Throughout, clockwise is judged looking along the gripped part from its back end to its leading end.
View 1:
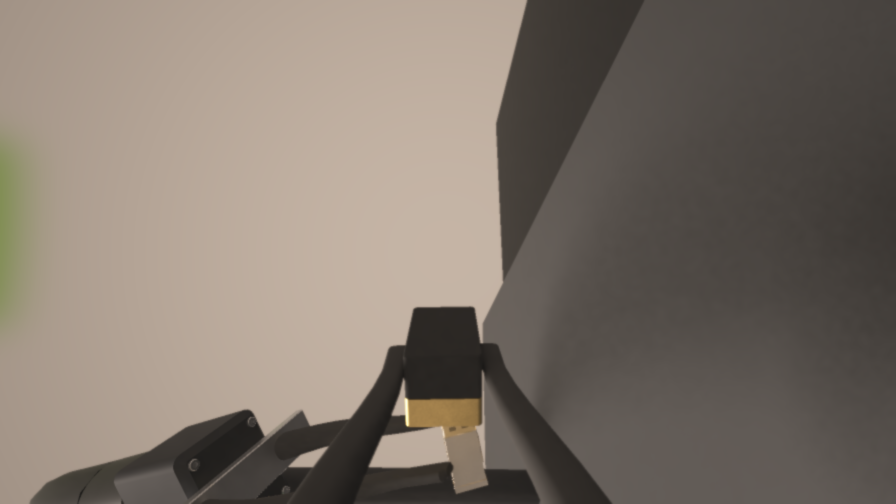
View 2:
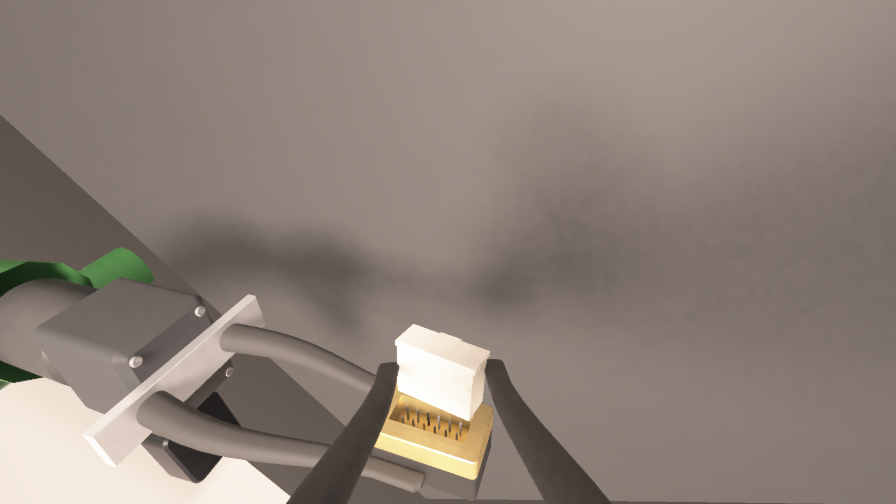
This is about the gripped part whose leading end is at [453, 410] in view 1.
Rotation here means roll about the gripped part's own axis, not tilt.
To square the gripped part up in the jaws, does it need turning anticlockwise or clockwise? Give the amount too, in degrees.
30.1° anticlockwise
